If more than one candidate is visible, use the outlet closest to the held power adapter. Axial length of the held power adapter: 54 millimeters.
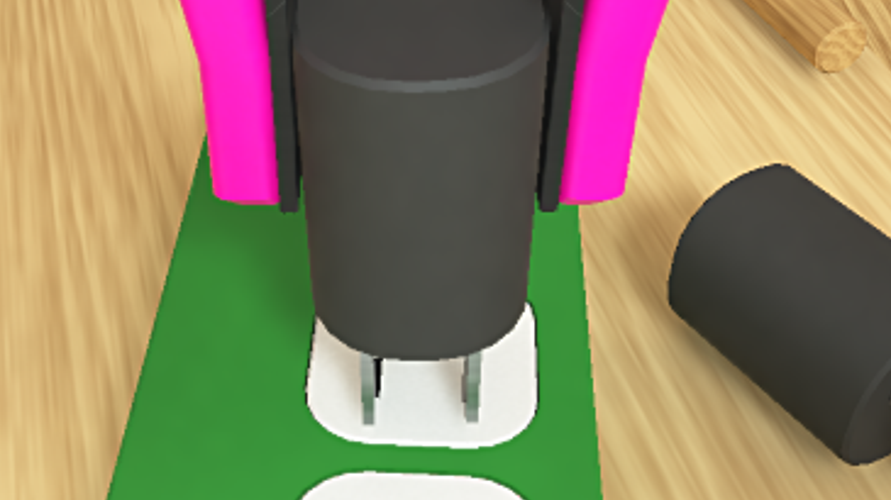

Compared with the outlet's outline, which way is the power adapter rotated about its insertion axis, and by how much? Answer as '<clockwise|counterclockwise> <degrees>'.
counterclockwise 4
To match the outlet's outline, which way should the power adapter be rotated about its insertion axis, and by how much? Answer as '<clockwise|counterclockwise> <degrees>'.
clockwise 4
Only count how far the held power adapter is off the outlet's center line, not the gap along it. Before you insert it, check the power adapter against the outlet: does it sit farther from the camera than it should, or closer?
Closer
